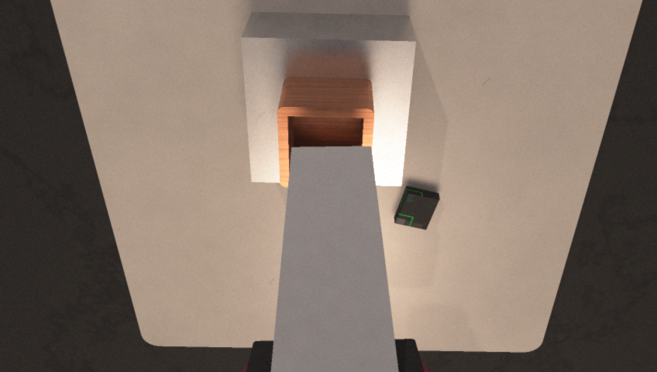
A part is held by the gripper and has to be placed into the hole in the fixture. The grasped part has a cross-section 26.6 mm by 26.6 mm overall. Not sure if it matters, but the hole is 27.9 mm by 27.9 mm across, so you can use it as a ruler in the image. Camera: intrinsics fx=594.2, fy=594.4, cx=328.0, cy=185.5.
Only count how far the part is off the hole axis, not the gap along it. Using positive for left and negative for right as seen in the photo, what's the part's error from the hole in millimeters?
-3 mm

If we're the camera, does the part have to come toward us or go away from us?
away from us

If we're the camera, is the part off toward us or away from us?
toward us

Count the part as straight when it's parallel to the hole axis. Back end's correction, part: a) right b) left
b

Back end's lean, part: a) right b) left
a

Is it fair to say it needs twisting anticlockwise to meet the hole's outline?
No

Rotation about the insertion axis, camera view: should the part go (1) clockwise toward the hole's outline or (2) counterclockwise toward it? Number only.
1
